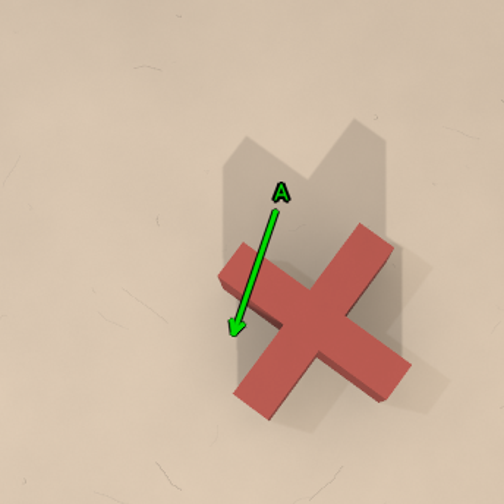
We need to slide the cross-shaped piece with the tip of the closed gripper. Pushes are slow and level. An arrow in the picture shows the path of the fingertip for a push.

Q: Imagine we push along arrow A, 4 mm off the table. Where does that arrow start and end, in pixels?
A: From (275, 211) to (233, 333)

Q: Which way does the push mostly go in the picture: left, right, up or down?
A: down

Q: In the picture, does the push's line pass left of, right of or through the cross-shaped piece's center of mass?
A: Left of it

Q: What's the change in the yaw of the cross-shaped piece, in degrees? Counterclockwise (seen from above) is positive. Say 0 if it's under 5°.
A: 47
